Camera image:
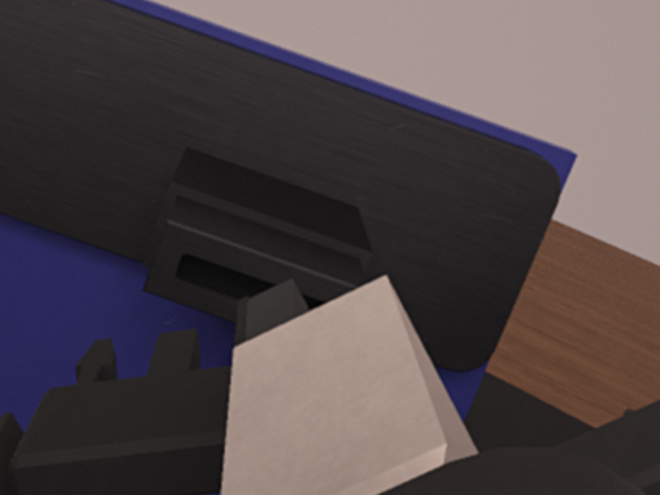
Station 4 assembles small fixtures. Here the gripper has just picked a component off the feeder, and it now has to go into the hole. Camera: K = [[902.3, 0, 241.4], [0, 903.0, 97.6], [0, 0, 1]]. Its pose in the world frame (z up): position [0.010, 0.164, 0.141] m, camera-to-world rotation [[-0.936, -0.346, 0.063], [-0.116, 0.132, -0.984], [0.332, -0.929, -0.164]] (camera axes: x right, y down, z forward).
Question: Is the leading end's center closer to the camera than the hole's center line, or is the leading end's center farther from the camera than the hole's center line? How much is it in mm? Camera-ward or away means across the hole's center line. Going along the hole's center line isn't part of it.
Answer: 1.1 mm closer

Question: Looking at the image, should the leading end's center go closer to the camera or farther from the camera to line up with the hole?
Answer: farther

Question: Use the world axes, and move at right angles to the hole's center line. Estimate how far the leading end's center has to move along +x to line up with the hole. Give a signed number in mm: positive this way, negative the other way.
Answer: -10.6

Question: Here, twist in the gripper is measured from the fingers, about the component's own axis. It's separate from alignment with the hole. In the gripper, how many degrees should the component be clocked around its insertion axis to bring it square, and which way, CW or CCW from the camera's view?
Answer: 19° CCW

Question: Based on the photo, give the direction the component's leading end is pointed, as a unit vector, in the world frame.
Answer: [0.09, -1.00, 0.00]

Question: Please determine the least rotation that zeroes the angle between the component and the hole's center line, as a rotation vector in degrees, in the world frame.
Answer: [0, 0, 0]

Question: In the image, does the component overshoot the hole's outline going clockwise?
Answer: No.

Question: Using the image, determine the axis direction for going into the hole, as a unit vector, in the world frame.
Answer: [0.08, -1.00, 0.00]

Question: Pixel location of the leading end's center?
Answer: (180, 343)

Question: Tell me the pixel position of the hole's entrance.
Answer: (254, 291)

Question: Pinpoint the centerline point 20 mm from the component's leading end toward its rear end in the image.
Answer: (165, 411)

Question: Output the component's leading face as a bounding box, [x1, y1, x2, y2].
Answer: [93, 318, 267, 367]

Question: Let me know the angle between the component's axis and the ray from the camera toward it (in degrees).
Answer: 25

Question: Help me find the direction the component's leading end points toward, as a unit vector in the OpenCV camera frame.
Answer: [0.03, -0.16, 0.99]

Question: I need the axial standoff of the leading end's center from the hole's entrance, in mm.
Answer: 27.7

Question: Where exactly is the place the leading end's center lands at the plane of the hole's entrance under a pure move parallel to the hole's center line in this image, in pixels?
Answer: (196, 276)

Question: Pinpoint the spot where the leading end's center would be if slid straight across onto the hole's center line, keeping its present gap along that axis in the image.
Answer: (250, 360)

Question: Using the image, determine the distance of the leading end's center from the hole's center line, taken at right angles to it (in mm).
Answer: 10.7
